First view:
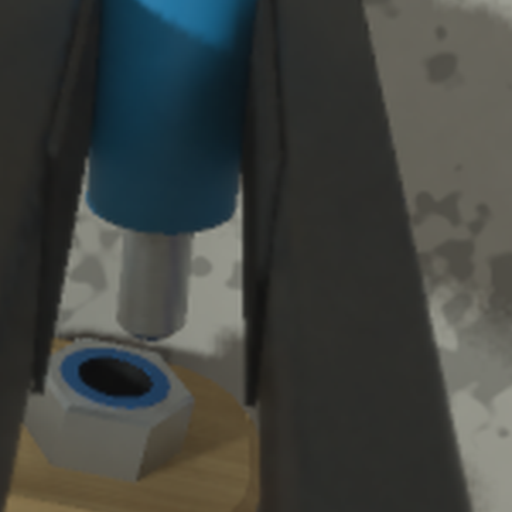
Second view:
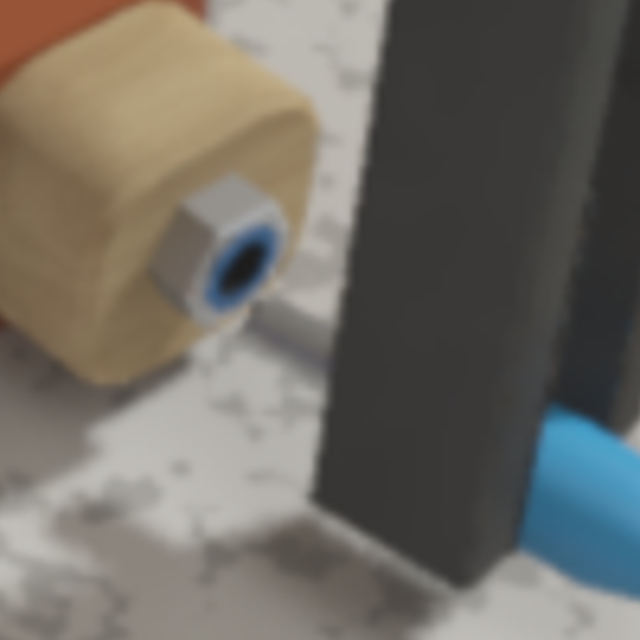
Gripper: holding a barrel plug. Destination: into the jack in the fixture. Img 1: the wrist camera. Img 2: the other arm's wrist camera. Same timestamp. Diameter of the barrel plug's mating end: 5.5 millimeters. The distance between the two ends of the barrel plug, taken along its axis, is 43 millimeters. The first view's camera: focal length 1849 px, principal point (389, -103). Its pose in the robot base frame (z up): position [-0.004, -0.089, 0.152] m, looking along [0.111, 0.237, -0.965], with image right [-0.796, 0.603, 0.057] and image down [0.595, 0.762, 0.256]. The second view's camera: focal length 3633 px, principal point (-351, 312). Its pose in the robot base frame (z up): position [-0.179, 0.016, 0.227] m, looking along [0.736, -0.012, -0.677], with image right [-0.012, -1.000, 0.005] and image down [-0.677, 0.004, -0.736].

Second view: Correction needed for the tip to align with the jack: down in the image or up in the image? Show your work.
Tip at (254, 319), jack at (242, 268)
Gap along the axis ≈ 3.6 mm
Pushed straight in, it lands at (224, 296)
Its miss has a component of 33.6 px down in the image
Scale that way ≈ 11.75 px/mm
Offset = 33.6 / 11.75 = 2.9 mm
Final answer: Up

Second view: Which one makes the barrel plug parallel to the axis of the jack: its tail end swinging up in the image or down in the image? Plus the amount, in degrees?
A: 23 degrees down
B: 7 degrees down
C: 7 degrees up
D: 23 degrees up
B

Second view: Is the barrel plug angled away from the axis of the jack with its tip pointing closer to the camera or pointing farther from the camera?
Closer
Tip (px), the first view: (150, 328)
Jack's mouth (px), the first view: (115, 377)
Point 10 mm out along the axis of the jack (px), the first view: (144, 264)
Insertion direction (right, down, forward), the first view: [-0.26, 0.94, 0.23]
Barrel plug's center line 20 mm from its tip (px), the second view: (452, 430)
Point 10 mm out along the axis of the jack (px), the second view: (327, 331)
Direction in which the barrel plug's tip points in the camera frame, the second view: [-0.73, -0.46, 0.50]
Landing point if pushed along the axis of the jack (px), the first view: (140, 368)

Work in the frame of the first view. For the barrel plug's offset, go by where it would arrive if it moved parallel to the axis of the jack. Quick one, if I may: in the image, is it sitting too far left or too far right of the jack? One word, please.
right

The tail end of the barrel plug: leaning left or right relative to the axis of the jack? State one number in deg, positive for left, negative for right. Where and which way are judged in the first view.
9

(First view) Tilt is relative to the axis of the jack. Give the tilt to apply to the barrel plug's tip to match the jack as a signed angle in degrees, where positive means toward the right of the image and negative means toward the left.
-9°
